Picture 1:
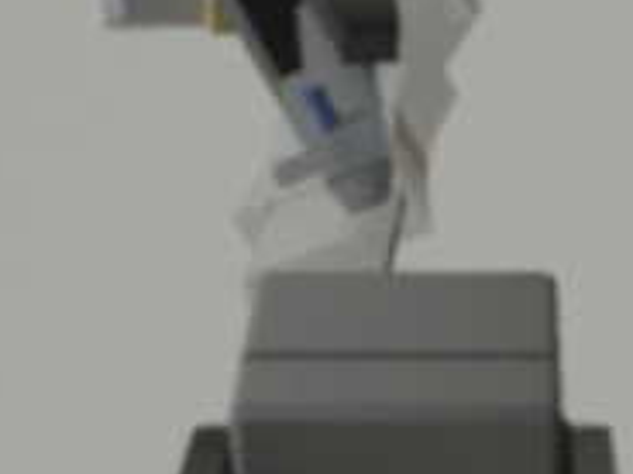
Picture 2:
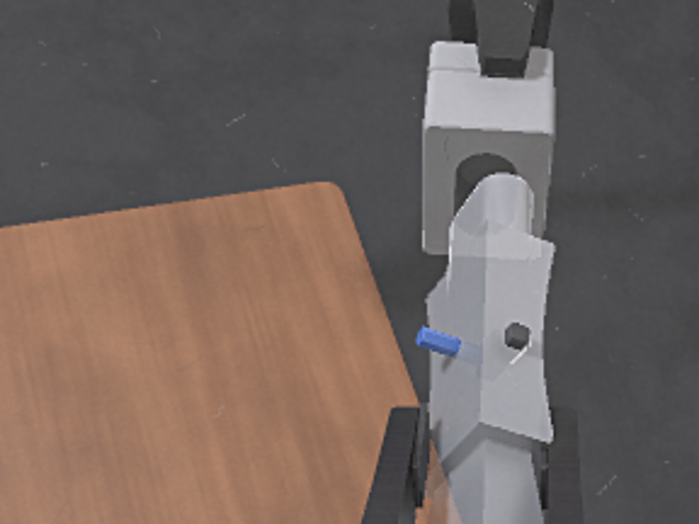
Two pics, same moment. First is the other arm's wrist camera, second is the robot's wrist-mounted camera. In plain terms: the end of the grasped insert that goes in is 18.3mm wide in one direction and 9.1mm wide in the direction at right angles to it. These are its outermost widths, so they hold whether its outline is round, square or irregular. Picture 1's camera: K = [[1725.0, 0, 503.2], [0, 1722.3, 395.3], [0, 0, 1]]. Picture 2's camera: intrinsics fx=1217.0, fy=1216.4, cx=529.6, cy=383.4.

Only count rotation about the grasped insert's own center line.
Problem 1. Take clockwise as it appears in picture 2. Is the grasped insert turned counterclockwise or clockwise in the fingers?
clockwise
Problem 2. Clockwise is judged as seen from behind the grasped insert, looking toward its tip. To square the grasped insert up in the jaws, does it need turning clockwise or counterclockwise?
counterclockwise
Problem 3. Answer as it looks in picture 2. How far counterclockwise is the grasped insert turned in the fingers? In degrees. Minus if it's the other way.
-30
